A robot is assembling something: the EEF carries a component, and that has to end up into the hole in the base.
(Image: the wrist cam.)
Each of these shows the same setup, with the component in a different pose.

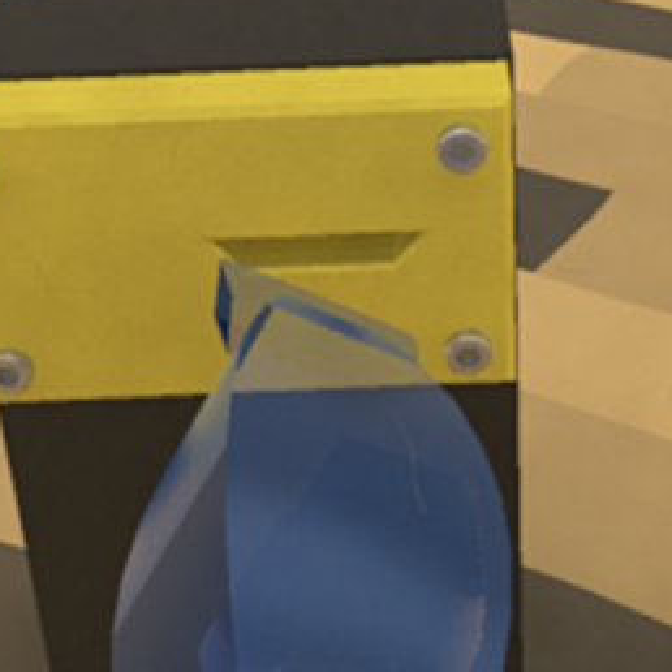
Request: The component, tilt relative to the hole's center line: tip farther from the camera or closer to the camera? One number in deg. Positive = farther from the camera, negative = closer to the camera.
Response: 1

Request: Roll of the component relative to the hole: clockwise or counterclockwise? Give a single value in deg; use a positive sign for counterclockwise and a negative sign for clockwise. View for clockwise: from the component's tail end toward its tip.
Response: -31

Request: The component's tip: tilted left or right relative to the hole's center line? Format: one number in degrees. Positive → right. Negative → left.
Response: -3

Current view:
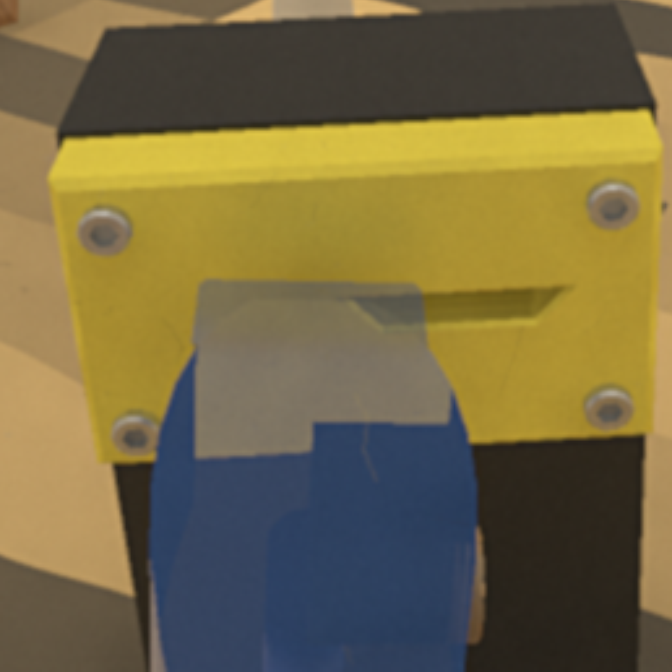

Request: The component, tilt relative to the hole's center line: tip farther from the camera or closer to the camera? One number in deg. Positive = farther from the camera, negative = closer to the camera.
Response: -1

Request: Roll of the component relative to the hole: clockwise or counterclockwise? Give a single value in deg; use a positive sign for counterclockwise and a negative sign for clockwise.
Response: -7

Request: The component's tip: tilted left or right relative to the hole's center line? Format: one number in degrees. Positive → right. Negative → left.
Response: -3

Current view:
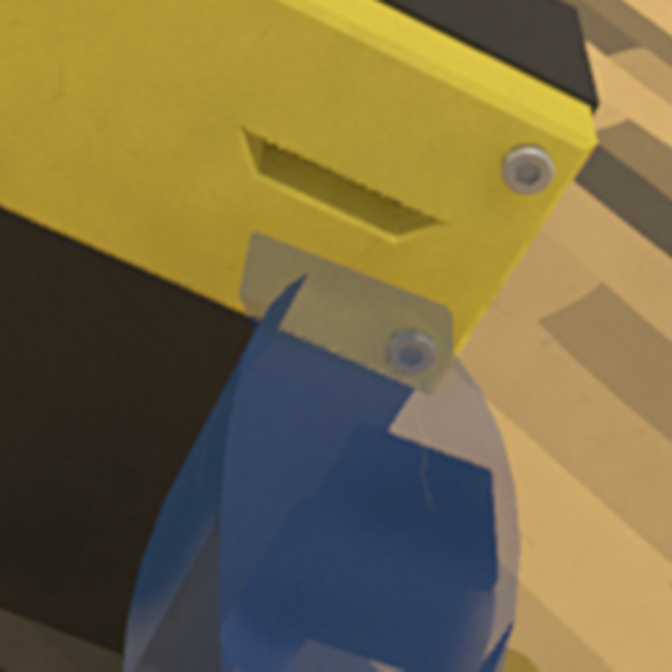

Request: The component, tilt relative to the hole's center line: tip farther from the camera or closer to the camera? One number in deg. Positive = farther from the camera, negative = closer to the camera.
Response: -3

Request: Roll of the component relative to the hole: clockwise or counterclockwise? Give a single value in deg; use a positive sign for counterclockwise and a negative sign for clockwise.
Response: 2

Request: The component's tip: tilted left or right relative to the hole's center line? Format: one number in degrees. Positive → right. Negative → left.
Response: -1

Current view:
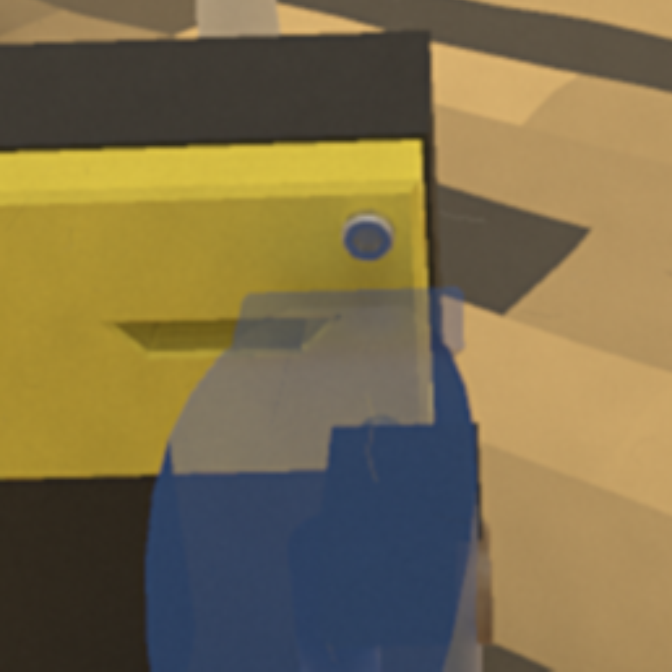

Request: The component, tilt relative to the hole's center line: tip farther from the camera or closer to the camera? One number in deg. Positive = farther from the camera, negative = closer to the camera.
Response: 0

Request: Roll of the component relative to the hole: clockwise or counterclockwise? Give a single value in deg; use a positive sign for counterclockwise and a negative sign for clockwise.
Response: 0

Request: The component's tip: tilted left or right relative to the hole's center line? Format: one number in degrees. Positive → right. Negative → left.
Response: 0

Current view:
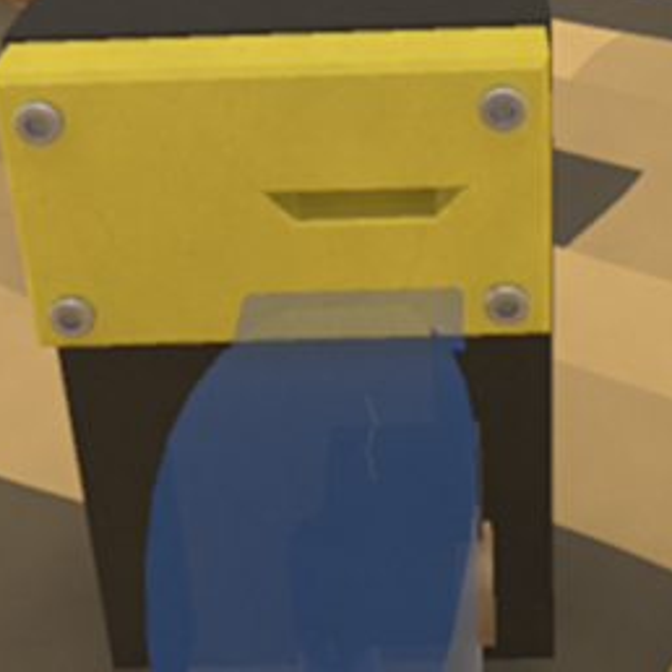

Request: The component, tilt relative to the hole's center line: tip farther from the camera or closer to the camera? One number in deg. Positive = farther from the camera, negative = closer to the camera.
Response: 0

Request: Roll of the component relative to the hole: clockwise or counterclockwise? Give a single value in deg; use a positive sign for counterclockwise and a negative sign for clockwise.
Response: 0

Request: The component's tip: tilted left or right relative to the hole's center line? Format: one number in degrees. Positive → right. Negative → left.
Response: 0
